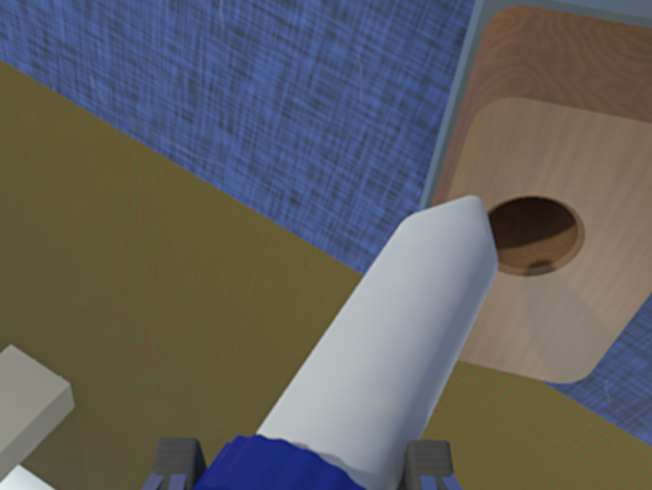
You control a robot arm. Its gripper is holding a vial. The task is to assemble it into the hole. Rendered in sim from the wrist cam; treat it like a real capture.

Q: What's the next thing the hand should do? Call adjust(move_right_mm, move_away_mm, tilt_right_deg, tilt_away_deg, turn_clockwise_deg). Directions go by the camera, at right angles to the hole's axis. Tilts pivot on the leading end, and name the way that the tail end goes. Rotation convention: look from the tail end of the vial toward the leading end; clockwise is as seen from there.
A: adjust(17.0, 27.3, 13, 6, 0)

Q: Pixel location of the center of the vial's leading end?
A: [472, 206]

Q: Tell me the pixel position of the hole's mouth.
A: [527, 238]

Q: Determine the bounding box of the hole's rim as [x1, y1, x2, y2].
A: [480, 200, 578, 272]

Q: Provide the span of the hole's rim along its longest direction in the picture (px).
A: 99 px

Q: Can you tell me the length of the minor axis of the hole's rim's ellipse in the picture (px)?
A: 72 px

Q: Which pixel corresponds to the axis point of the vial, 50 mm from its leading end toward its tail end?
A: [409, 315]

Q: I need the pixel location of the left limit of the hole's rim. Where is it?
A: [479, 237]

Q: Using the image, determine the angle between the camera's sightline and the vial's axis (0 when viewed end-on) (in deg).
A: 35°

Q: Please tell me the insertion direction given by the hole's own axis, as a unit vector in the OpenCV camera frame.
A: [0.23, -0.75, 0.62]

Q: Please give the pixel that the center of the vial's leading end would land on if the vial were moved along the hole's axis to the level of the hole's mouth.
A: [476, 168]

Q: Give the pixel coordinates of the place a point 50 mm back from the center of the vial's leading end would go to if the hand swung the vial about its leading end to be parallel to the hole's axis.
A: [457, 336]
